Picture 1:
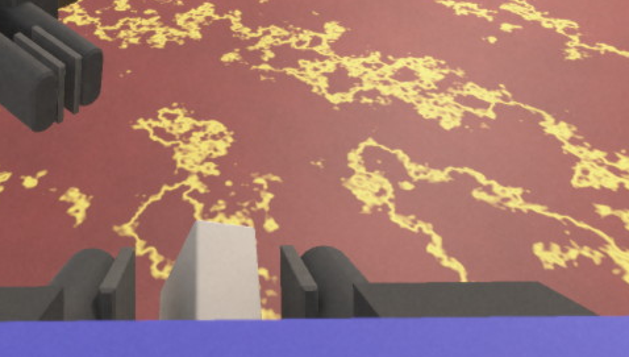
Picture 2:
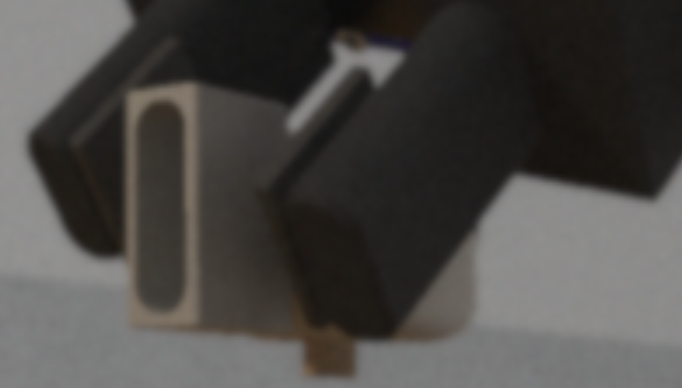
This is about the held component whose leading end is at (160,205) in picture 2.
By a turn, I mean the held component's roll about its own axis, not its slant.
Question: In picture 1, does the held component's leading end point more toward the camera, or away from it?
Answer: Away
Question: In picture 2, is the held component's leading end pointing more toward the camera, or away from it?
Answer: Toward
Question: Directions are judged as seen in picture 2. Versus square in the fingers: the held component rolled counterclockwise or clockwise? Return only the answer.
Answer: Counterclockwise
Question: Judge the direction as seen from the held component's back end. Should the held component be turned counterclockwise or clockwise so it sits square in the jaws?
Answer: Counterclockwise
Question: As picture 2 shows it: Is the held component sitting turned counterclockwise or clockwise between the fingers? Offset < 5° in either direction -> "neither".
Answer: Counterclockwise
